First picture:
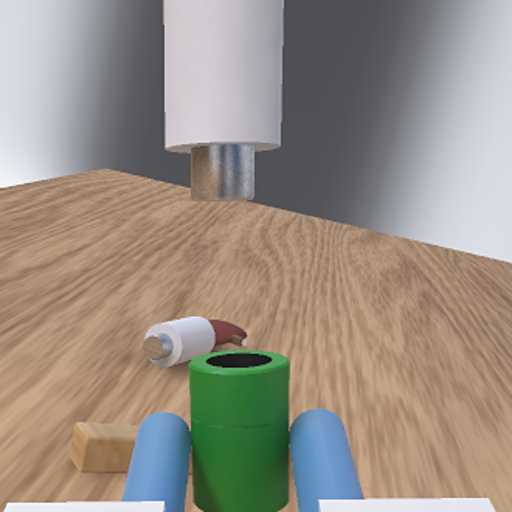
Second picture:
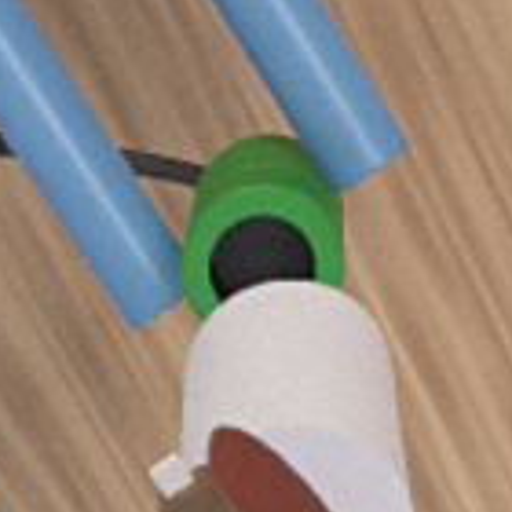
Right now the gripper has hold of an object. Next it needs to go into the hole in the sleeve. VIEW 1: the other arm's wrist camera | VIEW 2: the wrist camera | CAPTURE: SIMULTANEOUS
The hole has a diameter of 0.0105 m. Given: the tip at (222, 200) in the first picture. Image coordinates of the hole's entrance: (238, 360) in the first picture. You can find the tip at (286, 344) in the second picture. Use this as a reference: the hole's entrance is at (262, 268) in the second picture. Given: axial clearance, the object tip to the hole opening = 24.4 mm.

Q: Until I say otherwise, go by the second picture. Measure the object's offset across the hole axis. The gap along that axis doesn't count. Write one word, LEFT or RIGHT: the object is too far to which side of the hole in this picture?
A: RIGHT
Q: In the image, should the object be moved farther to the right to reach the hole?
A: No
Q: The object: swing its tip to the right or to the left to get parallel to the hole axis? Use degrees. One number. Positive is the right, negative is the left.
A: 2
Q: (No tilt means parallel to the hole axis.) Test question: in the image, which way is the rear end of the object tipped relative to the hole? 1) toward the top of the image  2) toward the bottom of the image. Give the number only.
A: 2
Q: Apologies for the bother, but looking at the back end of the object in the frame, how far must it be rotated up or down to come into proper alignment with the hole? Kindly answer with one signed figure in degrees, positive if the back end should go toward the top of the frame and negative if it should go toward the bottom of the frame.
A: +5°
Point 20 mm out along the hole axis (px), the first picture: (236, 230)
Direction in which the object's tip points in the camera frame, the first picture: [0.02, 0.97, 0.24]
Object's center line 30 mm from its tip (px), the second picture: (293, 498)
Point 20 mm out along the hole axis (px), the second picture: (256, 328)
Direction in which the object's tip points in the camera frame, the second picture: [0.08, -0.55, 0.83]
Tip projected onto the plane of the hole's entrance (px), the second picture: (290, 269)
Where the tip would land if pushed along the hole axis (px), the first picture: (225, 358)
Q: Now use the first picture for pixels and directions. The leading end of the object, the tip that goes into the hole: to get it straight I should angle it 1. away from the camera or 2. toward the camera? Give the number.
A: 1
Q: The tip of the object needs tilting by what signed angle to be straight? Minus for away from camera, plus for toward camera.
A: -5°
